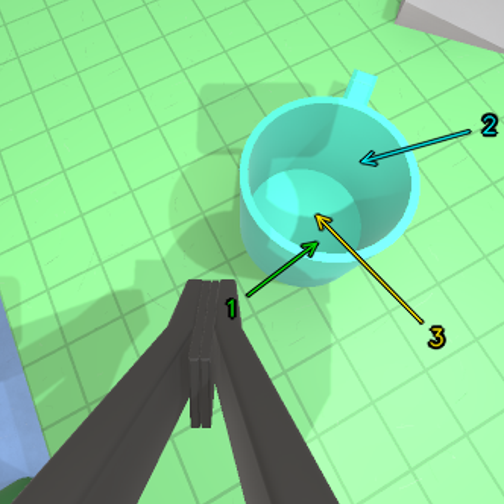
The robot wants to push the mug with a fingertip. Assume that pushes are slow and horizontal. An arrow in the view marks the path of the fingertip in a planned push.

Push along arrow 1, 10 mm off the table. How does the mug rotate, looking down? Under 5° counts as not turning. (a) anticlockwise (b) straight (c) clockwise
a
